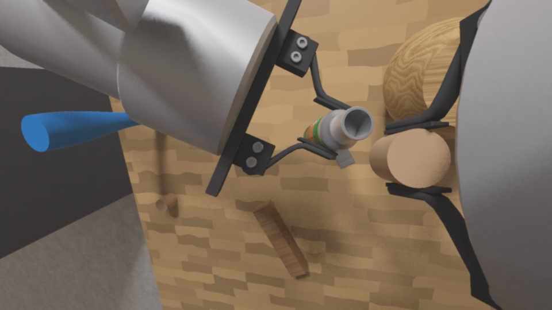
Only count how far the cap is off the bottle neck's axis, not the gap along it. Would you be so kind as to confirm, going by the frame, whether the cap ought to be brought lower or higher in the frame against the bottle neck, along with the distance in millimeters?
Higher, 17.1 mm
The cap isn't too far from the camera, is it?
Yes, it is.
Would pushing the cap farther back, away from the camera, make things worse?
Yes
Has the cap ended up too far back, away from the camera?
Yes
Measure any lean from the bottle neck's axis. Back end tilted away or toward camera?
toward
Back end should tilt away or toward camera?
away
